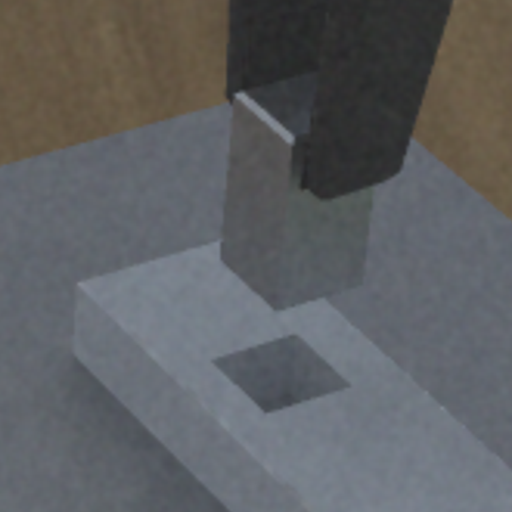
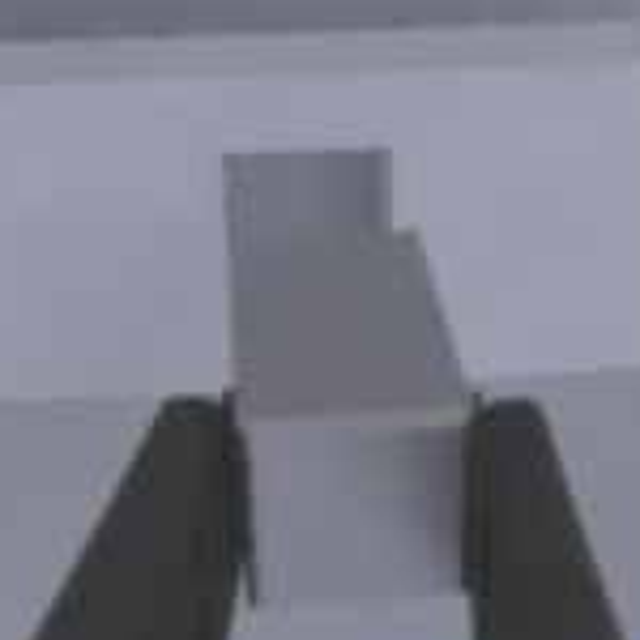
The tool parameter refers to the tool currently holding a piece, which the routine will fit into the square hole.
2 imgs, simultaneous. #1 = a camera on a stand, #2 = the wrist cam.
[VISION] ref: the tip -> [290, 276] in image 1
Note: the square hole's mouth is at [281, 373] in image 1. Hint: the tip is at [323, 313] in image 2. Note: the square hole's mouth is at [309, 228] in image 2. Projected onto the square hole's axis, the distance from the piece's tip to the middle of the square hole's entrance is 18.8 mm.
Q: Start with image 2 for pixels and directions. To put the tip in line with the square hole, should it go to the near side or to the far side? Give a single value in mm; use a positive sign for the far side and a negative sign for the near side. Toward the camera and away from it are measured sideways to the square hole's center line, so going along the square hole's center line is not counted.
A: 0.0

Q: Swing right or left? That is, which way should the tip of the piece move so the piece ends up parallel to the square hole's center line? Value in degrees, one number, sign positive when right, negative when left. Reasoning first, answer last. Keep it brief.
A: Tip at [323, 313]
30 mm back along its center line: [355, 500]
If it were straight, that would be at [355, 500]
The difference has a component of 0.4 px right
At about 13.9 px/mm, that's 0.4 / 13.9 = 0.0 mm
Its tail end leans asin(0.0 / 30) = 0° that way
Answer: 0
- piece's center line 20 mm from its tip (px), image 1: [301, 170]
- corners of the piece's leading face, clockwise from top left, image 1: [226, 265], [303, 242], [354, 288], [277, 312]
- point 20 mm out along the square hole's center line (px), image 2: [324, 319]
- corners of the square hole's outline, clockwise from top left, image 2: [222, 154], [392, 147], [392, 298], [229, 306]
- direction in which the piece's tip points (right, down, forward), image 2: [-0.13, -0.27, 0.95]
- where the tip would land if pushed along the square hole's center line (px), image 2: [309, 227]
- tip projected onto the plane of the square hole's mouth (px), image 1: [280, 373]
